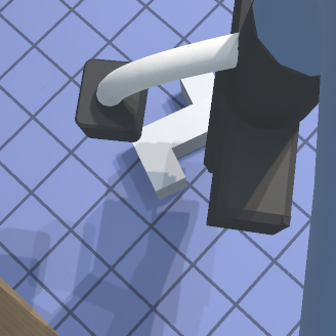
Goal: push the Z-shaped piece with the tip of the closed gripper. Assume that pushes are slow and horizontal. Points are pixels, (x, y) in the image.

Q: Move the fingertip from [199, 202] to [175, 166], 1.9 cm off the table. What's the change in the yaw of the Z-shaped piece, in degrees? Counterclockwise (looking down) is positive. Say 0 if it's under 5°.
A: -17
